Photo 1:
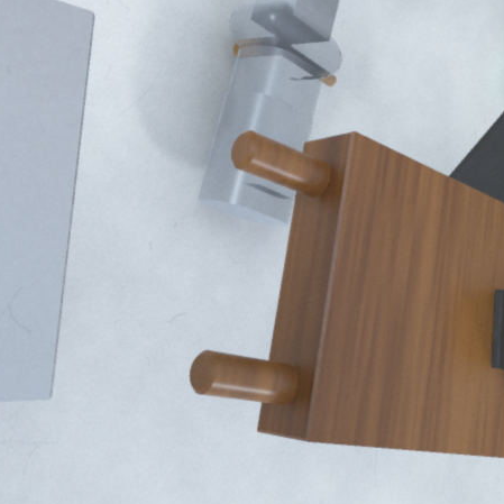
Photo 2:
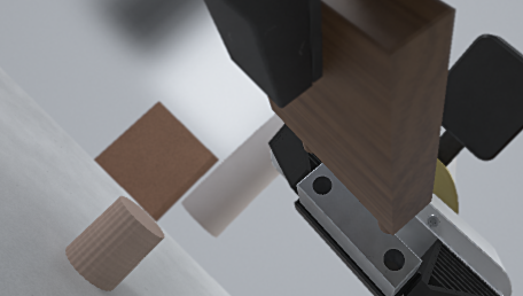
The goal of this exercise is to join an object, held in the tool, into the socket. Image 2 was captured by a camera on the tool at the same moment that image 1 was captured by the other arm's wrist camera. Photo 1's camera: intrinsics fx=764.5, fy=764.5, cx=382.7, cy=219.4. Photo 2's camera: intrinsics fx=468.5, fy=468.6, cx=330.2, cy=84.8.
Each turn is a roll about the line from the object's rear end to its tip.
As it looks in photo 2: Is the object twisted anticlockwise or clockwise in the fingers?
clockwise

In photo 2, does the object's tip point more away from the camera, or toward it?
away

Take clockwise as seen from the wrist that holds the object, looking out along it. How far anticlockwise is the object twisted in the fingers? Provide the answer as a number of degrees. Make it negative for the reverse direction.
-3.4

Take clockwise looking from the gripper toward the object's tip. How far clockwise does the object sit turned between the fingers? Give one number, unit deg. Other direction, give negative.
+3.4

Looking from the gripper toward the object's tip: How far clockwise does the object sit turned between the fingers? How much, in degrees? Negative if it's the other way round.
+3.4
